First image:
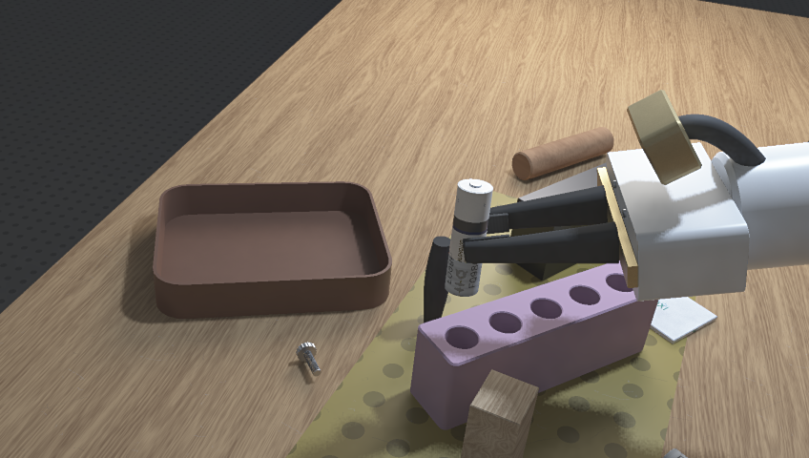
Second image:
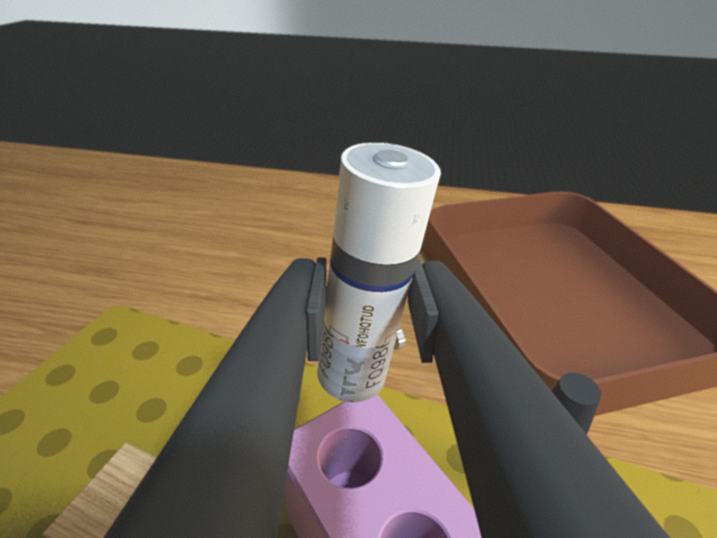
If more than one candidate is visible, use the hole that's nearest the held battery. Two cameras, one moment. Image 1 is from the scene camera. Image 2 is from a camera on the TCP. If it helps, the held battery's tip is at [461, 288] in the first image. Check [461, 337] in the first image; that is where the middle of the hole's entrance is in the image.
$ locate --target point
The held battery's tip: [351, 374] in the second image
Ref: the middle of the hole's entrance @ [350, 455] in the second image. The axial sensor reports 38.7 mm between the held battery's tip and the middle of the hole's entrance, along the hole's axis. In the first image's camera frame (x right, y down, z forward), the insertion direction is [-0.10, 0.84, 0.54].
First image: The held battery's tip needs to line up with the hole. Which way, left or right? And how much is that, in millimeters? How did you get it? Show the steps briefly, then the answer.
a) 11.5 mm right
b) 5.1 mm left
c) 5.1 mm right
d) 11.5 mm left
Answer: Lower end at [461, 288], hole at [461, 337]
Gap along the axis ≈ 38.7 mm
Pushed straight in, it lands at [454, 336]
Its miss has a component of 7.9 px left
Scale that way ≈ 1.54 px/mm
Offset = 7.9 / 1.54 = 5.1 mm
So: c
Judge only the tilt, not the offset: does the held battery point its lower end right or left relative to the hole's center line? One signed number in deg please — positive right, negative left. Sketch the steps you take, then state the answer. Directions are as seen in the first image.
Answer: Lower end at [461, 288]
50 mm back along its center line: [471, 216]
If it were straight, that would be at [472, 221]
The difference has a component of 1.6 px left
At about 1.69 px/mm, that's 1.6 / 1.69 = 0.9 mm
Its top leans asin(0.9 / 50) = 1° that way, so its lower end points right
So: 1
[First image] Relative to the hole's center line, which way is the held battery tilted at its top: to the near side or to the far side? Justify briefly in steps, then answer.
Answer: Lower end at [461, 288]
50 mm back along its center line: [471, 216]
If it were straight, that would be at [472, 221]
The difference has a component of 5.0 px to the far side
At about 0.88 px/mm, that's 5.0 / 0.88 = 5.7 mm
Its top leans asin(5.7 / 50) = 7° that way, so its lower end points to the near side
So: Far side
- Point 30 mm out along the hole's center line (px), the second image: [350, 405]
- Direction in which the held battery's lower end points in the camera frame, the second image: [-0.13, 0.79, 0.60]
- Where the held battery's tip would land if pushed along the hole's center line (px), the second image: [350, 442]
